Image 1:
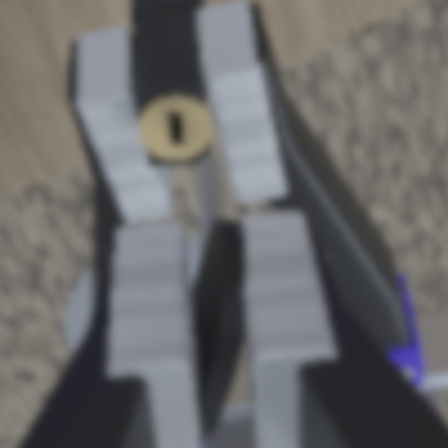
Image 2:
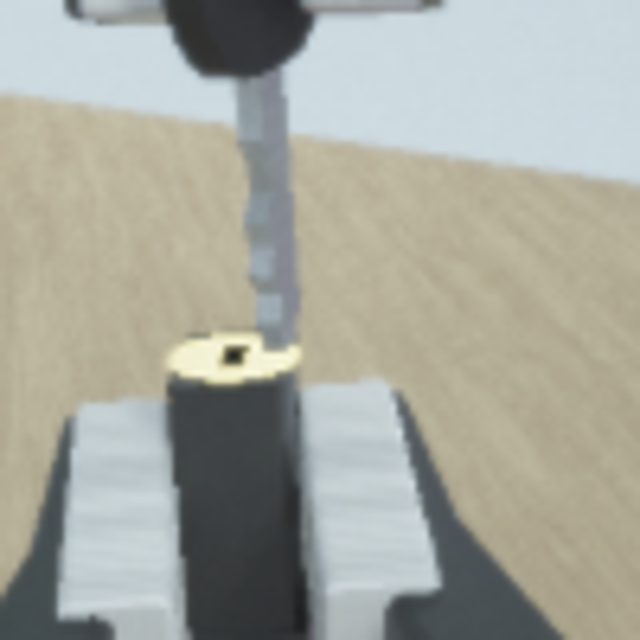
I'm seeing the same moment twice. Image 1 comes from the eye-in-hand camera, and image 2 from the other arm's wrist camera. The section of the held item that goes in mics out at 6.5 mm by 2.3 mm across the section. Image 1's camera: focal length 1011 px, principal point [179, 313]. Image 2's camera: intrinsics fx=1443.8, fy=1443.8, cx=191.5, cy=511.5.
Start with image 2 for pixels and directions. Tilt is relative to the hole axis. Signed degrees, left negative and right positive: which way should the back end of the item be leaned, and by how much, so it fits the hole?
+2°

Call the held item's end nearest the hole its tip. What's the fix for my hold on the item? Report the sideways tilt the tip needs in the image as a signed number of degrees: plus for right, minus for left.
-2°

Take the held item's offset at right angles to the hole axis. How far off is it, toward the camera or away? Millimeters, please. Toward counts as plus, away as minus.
+5.8 mm

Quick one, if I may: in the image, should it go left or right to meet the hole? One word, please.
left
